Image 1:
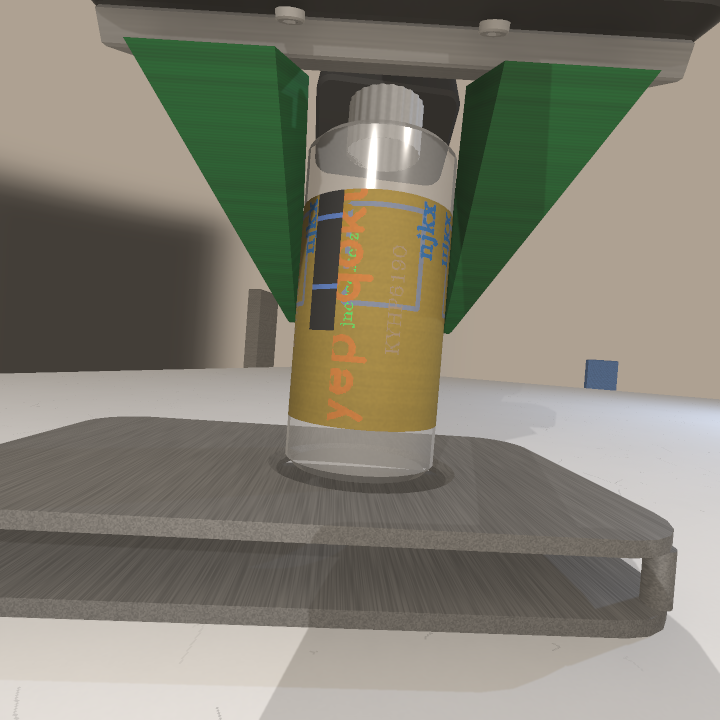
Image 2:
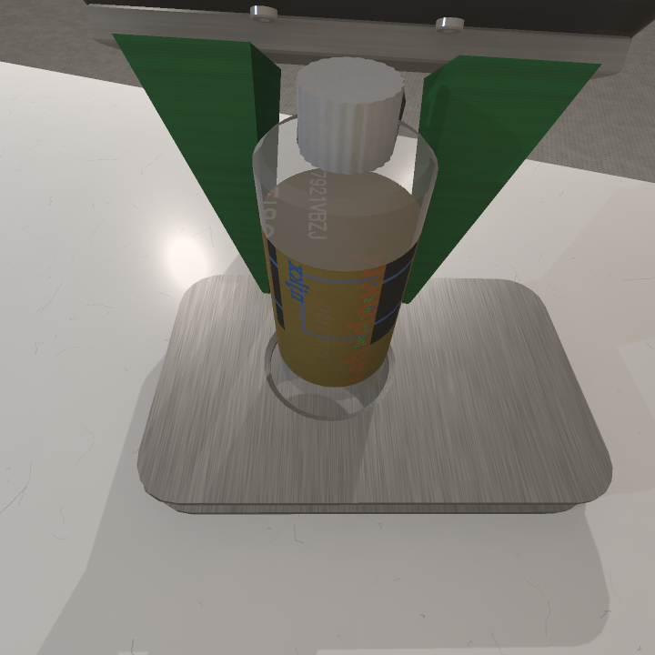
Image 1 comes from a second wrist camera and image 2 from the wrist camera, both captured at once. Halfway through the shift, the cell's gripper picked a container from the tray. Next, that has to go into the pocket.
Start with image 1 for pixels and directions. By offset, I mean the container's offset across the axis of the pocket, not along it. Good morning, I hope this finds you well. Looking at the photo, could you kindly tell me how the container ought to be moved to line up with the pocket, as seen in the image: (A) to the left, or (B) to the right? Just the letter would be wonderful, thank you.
B
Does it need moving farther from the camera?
Yes.
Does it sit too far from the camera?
No.
